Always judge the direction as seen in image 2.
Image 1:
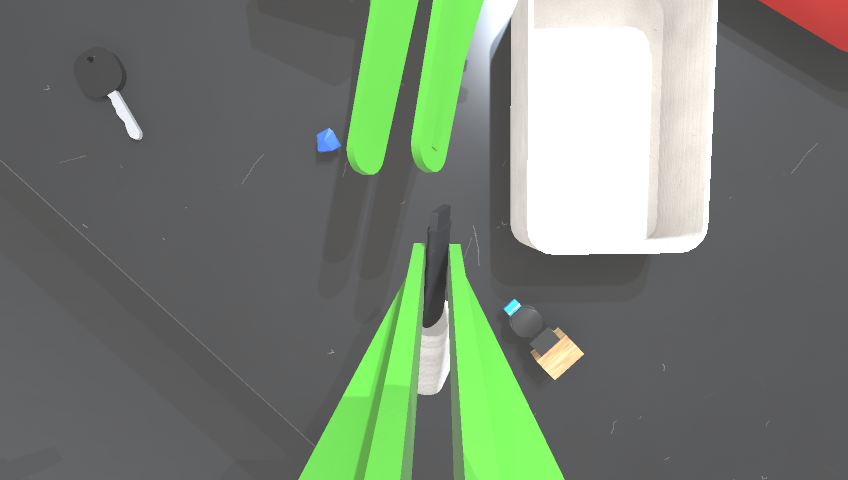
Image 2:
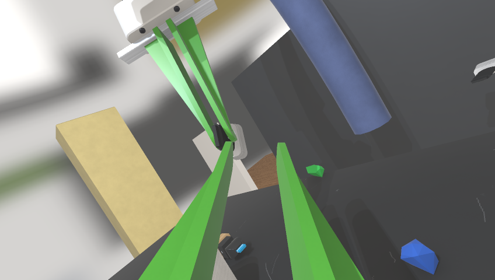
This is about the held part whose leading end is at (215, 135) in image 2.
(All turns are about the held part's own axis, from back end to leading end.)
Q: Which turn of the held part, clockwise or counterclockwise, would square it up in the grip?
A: counterclockwise
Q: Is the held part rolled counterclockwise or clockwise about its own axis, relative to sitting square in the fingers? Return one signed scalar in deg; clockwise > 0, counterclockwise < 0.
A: 16
